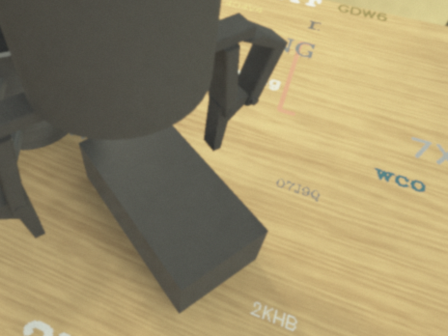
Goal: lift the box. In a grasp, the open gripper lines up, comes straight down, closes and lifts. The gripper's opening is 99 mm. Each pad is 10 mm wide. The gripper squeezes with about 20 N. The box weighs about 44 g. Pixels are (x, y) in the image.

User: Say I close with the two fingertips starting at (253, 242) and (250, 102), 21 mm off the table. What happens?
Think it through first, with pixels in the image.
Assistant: Way in: a finger hits the box at (248, 230).
Answer: A finger hits the box on the way in.
